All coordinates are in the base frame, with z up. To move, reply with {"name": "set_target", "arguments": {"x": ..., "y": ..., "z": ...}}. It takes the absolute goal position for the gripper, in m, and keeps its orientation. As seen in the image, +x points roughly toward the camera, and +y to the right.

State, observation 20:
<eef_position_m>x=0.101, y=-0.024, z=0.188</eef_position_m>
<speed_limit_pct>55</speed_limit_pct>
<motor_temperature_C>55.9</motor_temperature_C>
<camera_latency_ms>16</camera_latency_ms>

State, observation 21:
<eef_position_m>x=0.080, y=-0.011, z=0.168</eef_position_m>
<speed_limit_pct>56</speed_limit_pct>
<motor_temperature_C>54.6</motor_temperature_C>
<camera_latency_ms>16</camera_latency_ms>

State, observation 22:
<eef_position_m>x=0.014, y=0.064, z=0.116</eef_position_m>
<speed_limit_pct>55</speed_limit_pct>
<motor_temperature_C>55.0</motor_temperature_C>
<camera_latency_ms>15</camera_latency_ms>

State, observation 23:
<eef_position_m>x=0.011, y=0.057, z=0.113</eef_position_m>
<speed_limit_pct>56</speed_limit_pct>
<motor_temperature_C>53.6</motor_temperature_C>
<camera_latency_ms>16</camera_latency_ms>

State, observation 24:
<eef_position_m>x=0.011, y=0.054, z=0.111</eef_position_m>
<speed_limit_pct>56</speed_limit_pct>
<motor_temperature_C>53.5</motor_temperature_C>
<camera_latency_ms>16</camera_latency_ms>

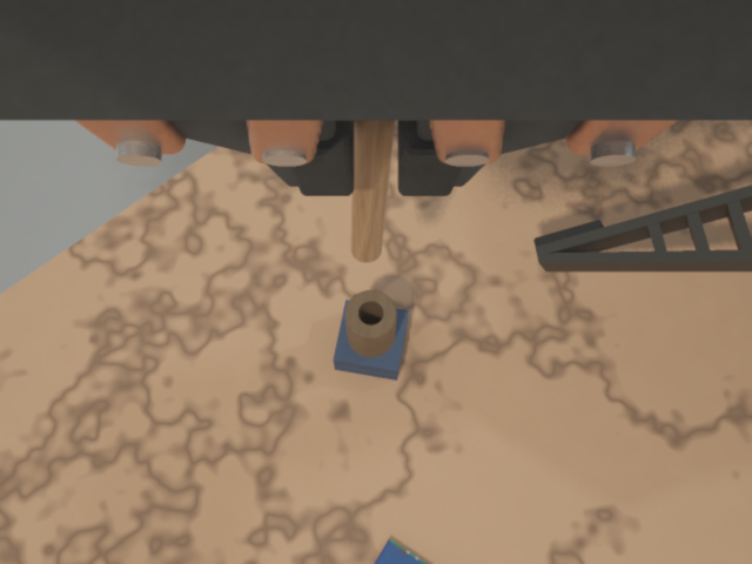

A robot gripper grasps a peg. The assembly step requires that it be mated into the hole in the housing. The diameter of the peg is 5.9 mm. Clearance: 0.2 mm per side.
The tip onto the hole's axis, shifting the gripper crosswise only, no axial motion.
{"name": "set_target", "arguments": {"x": 0.007, "y": 0.055, "z": 0.111}}

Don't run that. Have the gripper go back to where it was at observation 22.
{"name": "set_target", "arguments": {"x": 0.014, "y": 0.064, "z": 0.116}}

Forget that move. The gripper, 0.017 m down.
{"name": "set_target", "arguments": {"x": 0.011, "y": 0.054, "z": 0.094}}
